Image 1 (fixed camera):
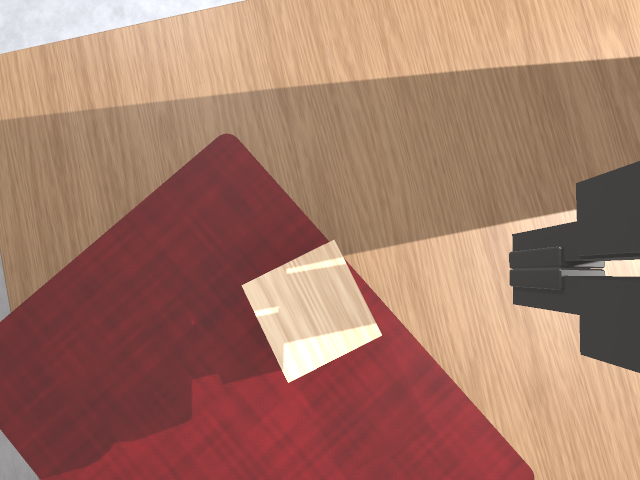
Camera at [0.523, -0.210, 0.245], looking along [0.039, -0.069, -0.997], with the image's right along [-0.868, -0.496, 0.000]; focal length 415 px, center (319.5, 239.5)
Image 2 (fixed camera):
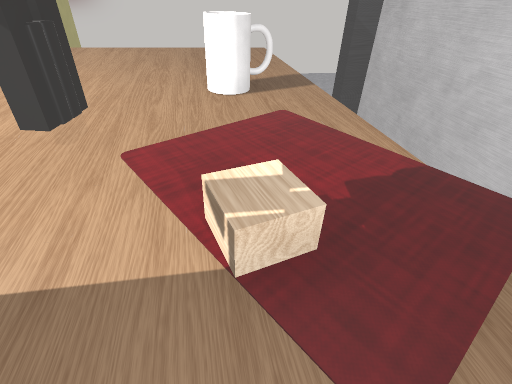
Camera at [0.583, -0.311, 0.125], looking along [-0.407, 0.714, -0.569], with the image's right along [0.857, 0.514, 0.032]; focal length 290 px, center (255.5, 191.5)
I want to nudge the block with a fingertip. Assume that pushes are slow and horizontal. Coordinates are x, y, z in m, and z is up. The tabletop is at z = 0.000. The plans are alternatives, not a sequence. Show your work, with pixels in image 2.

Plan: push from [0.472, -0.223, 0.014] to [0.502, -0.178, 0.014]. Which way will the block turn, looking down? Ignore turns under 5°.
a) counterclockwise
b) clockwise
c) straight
Center of mass: [258, 211]
Path: [164, 216] to [247, 196]
Looking along the push, its line passes 0.021 m left of the center of mass.
Pushing on the left turns it clockwise.
Answer: b

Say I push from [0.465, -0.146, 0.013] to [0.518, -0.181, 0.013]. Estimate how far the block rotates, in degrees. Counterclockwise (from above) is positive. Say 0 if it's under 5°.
Center of mass: [258, 211]
Path: [230, 162] to [266, 207]
Looking along the push, its line passes 0.008 m left of the center of mass.
Pushing on the left turns it clockwise.
Answer: -24

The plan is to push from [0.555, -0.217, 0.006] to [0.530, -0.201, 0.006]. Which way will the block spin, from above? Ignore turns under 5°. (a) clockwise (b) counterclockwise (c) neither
Center of mass: [258, 211]
Path: [296, 280] to [269, 241]
The line of the push goes through the center of mass.
That leaves almost no lever to turn it.
Answer: c

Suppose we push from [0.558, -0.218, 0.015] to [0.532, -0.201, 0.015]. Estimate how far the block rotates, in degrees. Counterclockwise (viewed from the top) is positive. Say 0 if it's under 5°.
Center of mass: [258, 211]
Path: [302, 271] to [271, 231]
The line of the push goes through the center of mass.
That leaves almost no lever to turn it.
Answer: 0
